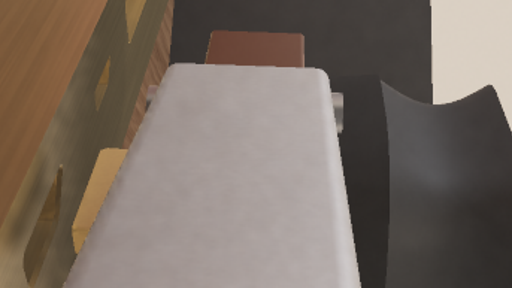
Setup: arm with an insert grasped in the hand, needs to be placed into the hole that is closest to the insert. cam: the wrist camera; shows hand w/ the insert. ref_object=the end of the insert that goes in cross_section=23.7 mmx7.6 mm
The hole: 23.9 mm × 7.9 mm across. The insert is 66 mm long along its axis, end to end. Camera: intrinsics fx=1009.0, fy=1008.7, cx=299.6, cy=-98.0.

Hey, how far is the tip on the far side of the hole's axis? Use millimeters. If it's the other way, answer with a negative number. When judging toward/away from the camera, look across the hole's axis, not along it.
5
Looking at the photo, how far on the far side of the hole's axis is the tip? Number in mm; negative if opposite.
5
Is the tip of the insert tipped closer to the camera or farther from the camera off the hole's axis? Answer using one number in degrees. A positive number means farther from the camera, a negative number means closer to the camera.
-1
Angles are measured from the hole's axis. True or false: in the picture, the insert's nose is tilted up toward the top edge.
True
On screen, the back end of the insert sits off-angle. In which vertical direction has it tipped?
Down
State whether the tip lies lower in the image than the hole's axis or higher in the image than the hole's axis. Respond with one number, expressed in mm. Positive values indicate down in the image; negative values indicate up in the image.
-4
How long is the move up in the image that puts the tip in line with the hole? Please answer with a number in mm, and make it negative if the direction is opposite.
-4
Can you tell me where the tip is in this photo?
(87, 204)
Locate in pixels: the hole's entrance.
(44, 230)
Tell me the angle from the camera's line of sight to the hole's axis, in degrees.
78
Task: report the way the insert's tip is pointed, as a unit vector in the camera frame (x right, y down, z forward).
[-1.00, -0.07, -0.02]
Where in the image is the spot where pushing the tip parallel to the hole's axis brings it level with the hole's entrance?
(54, 203)
